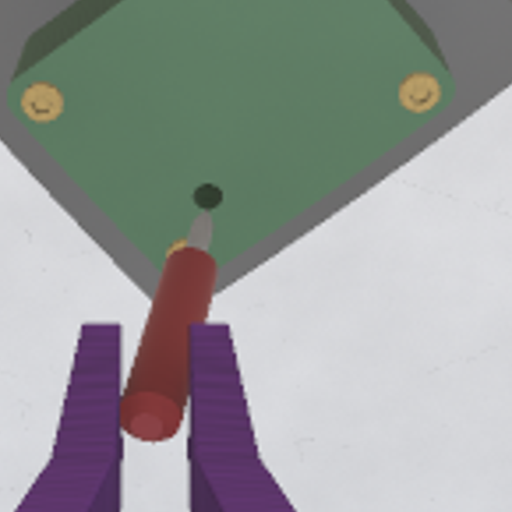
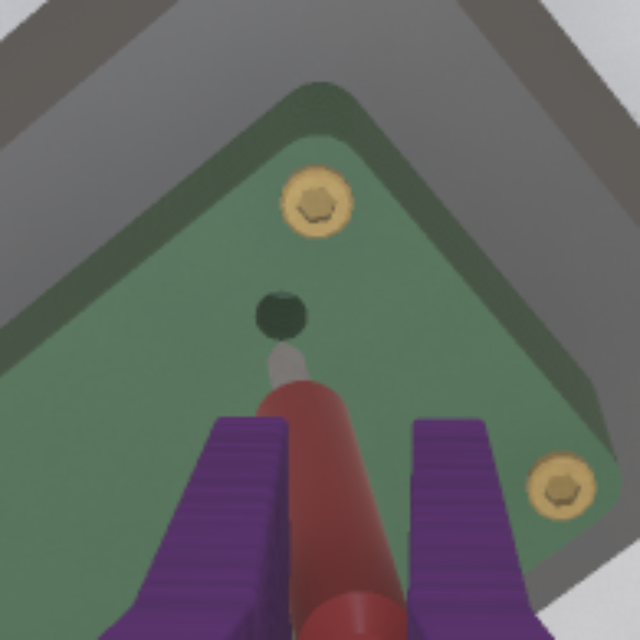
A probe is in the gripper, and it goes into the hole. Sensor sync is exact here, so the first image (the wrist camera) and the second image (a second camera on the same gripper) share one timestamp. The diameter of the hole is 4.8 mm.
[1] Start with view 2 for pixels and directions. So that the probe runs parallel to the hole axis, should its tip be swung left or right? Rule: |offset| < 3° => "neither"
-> right
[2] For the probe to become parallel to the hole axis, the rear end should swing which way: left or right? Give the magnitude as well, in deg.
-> left, 6°
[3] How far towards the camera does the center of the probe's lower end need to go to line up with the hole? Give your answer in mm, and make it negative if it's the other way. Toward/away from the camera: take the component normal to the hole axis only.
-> 0.5
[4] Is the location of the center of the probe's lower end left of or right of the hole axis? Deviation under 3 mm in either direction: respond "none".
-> none
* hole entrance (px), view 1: (207, 196)
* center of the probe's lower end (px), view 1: (206, 211)
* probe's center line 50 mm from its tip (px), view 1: (159, 380)
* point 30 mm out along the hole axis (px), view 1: (206, 287)
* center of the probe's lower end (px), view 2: (281, 344)
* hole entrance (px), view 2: (281, 316)
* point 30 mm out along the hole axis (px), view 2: (272, 437)
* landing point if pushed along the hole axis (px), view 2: (282, 321)
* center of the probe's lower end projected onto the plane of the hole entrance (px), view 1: (207, 193)
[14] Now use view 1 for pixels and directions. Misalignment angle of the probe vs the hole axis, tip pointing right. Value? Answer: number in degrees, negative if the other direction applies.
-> 6
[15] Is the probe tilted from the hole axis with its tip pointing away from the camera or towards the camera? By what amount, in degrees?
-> 0°
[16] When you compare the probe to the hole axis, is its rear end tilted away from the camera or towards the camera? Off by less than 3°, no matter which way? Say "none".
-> none
